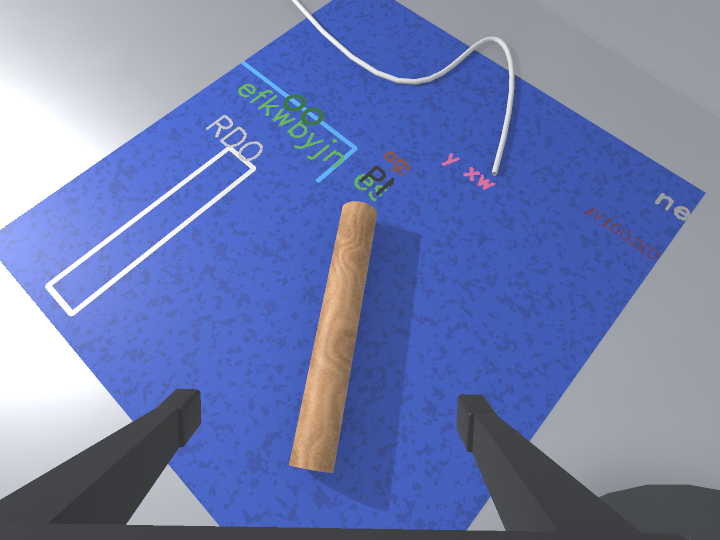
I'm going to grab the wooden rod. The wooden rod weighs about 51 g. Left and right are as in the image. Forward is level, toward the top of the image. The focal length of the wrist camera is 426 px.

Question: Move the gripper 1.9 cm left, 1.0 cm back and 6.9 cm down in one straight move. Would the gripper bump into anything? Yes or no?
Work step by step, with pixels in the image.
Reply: Path of the gripper's tip: (329, 409) to (300, 440)
Height above the table: 9.3 cm to 2.4 cm
Nothing is in the way.
Answer: No

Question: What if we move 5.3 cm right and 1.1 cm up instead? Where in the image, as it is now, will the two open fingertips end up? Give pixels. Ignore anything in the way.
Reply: (330, 404) and (599, 409)

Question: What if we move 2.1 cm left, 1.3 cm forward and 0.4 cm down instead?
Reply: (159, 376) and (402, 381)

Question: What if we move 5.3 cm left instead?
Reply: (70, 407) and (327, 412)

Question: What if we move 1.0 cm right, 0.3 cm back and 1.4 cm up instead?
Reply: (215, 411) and (492, 416)

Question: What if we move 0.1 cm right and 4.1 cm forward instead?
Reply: (217, 312) and (451, 317)

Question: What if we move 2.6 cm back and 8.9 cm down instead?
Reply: (245, 469) and (426, 472)
